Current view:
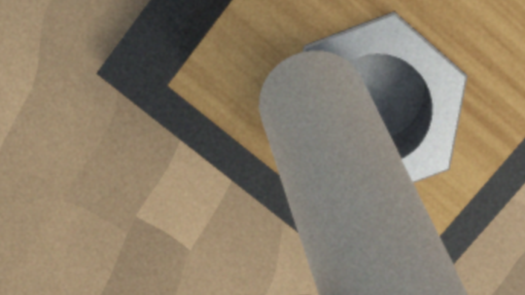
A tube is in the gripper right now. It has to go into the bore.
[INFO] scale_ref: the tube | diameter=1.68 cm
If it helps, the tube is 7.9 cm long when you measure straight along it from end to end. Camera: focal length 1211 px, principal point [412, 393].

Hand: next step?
Tilt the tube's tail end 11 degrees left and 17 degrees up in the image, pivoting on its tip. Shift the tube 10.1 mm right and 1.7 mm down in the image. Then push it straight in.

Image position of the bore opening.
[378, 110]

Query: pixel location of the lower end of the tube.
[313, 102]

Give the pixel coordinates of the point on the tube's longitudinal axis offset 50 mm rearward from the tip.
[385, 280]

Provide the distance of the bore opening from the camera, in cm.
19.6 cm

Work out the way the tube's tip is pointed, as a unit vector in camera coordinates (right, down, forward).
[-0.24, -0.62, 0.75]

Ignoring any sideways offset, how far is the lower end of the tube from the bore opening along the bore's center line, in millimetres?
Can't tell exactly when looking along the axis: probably 0 to 8 mm. A look from the side would settle it.

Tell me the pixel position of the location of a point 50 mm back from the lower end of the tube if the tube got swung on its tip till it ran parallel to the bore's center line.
[301, 167]
